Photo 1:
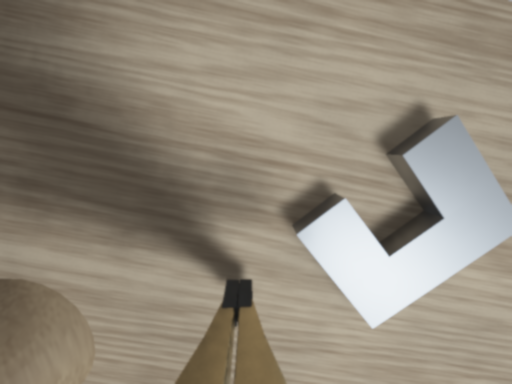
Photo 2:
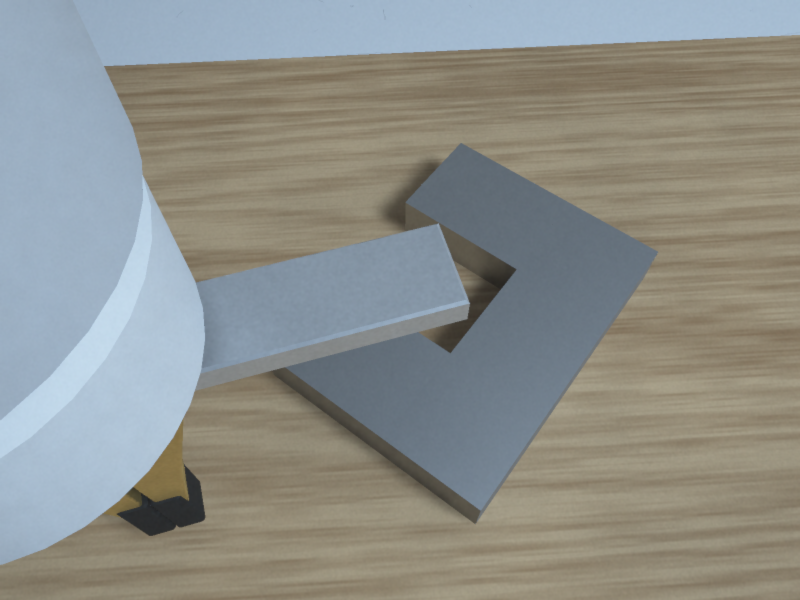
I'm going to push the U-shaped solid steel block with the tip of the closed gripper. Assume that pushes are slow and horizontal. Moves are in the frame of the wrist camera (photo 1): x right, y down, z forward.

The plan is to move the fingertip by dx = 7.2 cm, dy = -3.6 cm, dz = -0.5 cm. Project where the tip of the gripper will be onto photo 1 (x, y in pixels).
[380, 221]

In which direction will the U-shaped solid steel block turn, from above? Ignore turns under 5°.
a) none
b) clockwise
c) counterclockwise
b
